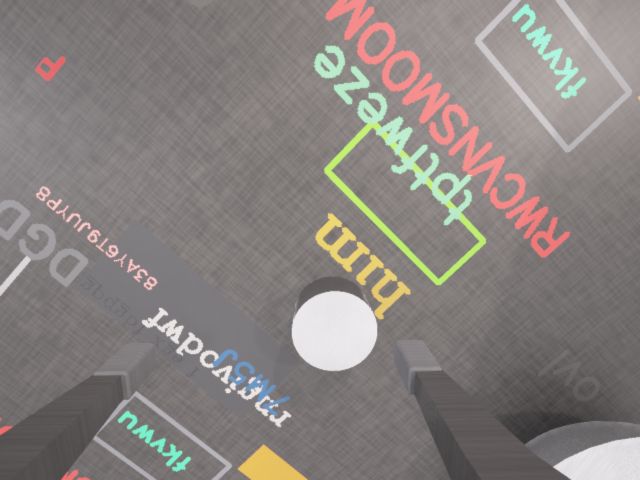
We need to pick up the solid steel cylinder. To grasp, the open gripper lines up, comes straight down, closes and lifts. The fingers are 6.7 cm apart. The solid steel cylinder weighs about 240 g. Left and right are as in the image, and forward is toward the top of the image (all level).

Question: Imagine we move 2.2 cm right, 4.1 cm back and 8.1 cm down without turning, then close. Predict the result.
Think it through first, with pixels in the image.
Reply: Open fingertips: (271, 344) and (393, 342)
Their height above the table: 0.4 cm
Way in: clear.
The fingers overlap it by 2.0 cm from their tips.
They meet a corner or a slope.
That's too steep for friction to hold.
Answer: It slips out as the fingers close.
